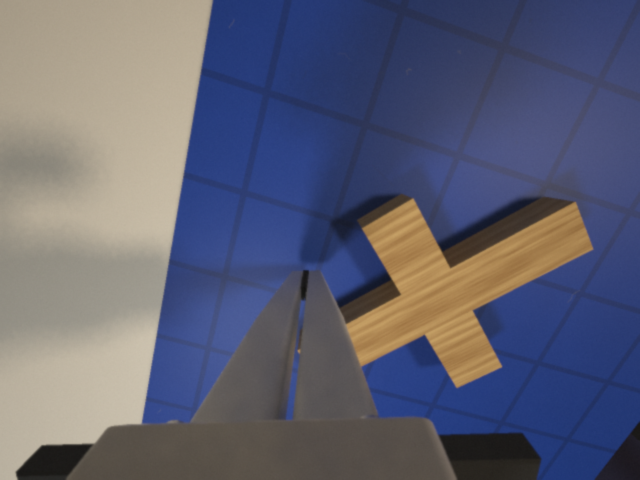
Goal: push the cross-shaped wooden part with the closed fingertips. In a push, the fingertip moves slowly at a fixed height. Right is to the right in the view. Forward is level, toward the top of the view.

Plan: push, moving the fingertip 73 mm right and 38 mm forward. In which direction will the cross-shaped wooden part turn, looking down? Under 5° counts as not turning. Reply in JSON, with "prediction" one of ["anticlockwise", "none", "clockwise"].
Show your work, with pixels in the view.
The push goes from (306, 275) to (447, 207).
In the view, it goes mostly right.
The center of mass is at (430, 294).
The push's line passes above the center of mass.
Pushing right, above the center of mass, turns it clockwise.
Answer: {"prediction": "clockwise"}
